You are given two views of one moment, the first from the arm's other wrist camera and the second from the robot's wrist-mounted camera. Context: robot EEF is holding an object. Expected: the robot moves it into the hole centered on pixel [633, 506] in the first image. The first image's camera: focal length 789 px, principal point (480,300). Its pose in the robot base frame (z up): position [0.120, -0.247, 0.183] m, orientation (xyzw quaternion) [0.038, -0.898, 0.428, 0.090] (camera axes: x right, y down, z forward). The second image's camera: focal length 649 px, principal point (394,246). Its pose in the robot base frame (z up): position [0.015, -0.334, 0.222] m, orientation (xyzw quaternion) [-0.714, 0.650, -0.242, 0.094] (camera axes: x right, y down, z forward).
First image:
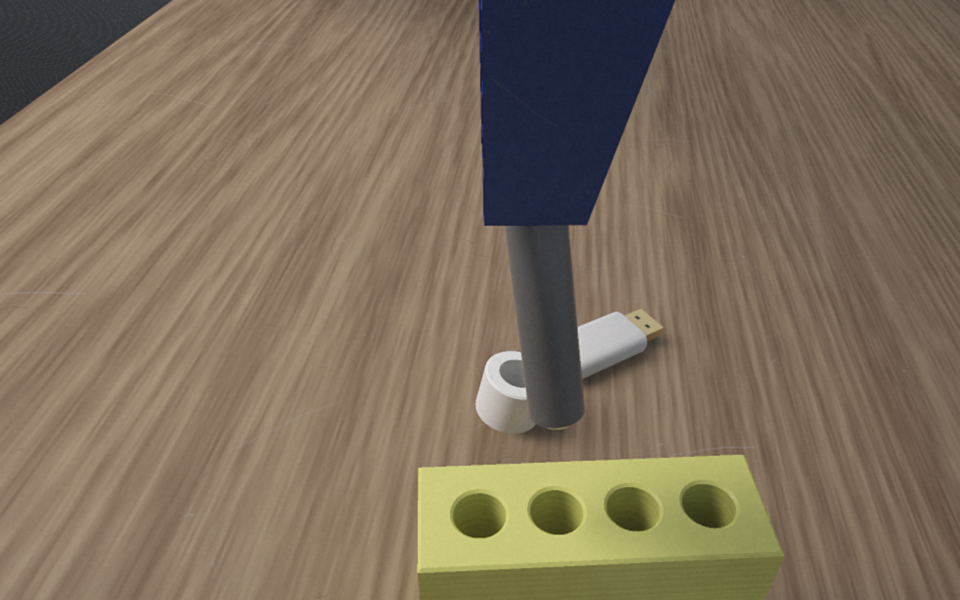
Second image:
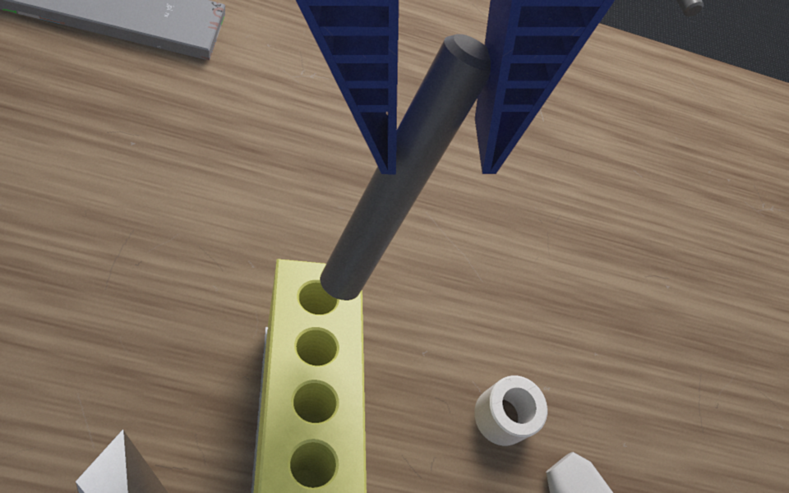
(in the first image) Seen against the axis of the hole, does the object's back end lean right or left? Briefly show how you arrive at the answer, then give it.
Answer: Tip at (557,416)
30 mm back along its center line: (542,278)
If it were straight, that would be at (569,296)
The difference has a component of 31.6 px left
At about 5.81 px/mm, that's 31.6 / 5.81 = 5.4 mm
Its back end leans asin(5.4 / 30) = 10° that way, so its tip points right
So: Left
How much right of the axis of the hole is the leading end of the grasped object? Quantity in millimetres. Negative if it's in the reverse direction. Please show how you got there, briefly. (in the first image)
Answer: Tip at (557,416), hole at (633,506)
Gap along the axis ≈ 27.8 mm
Pushed straight in, it lands at (548,503)
Its miss has a component of 84.4 px left
Scale that way ≈ 4.72 px/mm
Offset = 84.4 / 4.72 = 17.9 mm
So: -17.9
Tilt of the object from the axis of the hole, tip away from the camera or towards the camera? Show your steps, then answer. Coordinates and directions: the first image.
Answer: Tip at (557,416)
30 mm back along its center line: (542,278)
If it were straight, that would be at (569,296)
The difference has a component of 18.0 px away from the camera
At about 3.64 px/mm, that's 18.0 / 3.64 = 4.9 mm
Its back end leans asin(4.9 / 30) = 9° that way, so its tip points towards the camera
So: Towards
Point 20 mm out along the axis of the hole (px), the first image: (646,446)
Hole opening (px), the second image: (315,401)
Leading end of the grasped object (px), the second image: (338,286)
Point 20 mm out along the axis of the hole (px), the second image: (325,366)
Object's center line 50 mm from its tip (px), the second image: (426,130)
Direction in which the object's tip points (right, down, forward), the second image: [-0.41, 0.67, 0.62]
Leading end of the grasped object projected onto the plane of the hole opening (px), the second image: (323,342)
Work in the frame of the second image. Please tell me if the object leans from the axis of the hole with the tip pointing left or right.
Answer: Left
